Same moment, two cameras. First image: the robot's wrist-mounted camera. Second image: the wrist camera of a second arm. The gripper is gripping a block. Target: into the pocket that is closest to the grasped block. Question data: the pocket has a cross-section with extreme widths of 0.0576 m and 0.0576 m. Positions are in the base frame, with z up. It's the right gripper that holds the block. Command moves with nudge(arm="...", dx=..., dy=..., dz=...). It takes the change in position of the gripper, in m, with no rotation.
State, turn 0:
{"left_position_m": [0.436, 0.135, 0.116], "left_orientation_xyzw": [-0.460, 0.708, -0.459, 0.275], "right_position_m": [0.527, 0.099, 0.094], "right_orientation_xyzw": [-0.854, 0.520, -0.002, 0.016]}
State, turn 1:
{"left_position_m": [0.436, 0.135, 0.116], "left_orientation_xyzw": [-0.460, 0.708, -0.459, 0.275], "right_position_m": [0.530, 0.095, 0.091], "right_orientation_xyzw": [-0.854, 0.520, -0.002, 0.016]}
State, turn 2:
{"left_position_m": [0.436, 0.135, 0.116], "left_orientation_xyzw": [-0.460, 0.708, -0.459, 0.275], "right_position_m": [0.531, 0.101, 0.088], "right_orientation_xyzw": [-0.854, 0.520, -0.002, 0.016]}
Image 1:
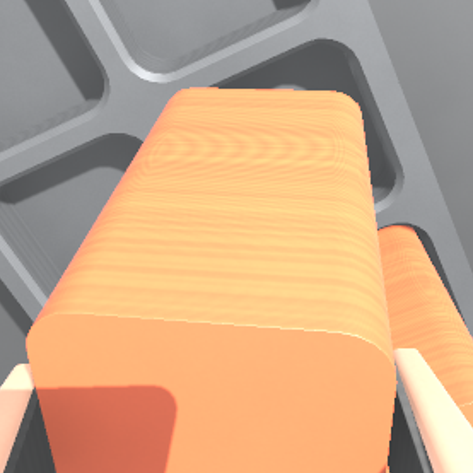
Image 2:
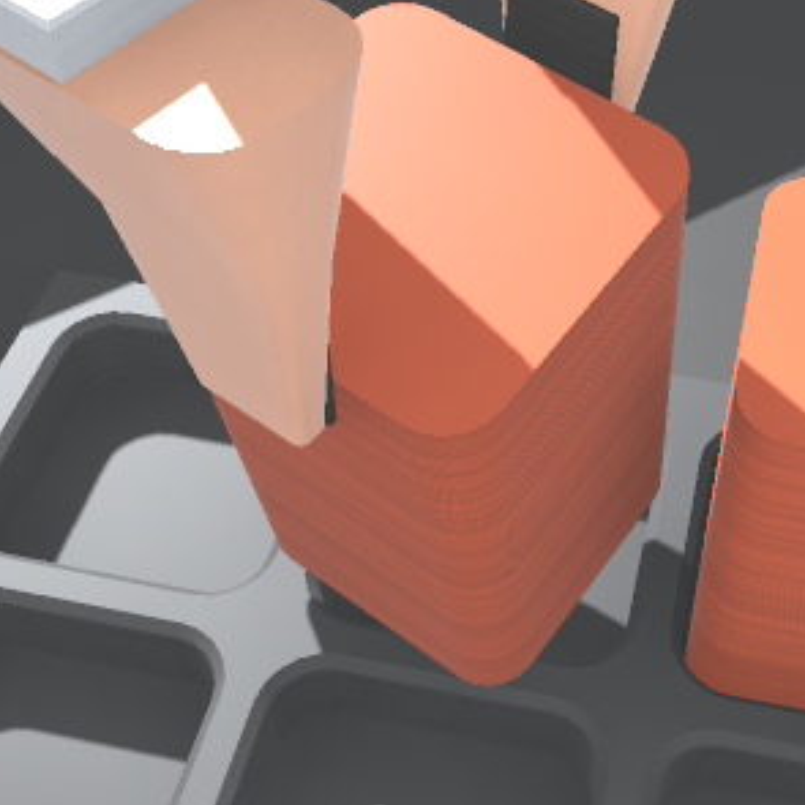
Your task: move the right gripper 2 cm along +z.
nudge(arm="right", dx=0.000, dy=0.000, dz=0.020)
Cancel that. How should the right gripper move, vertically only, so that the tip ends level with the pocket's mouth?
nudge(arm="right", dx=0.000, dy=0.000, dz=-0.012)
